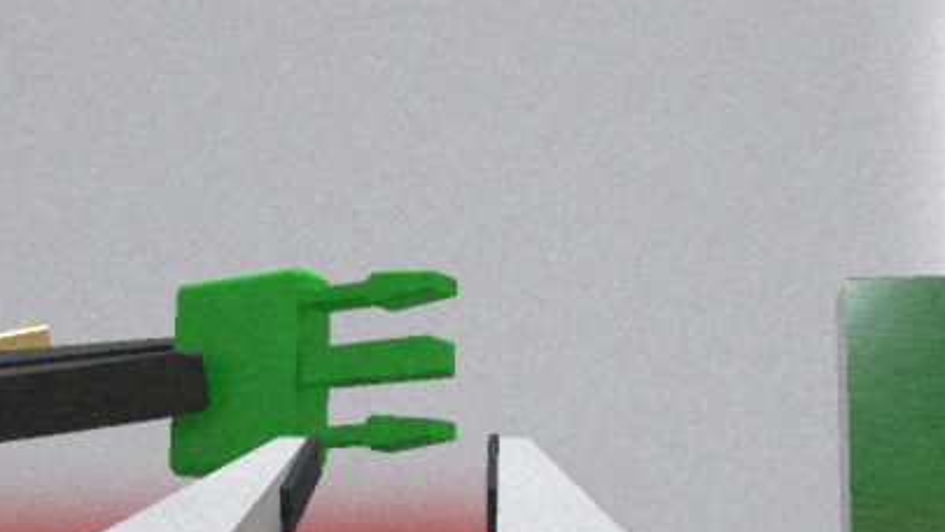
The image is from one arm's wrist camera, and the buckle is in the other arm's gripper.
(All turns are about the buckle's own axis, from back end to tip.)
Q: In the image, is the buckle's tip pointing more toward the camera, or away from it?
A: toward
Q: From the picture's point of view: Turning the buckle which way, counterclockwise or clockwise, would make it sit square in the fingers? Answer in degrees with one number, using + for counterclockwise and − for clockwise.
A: 18
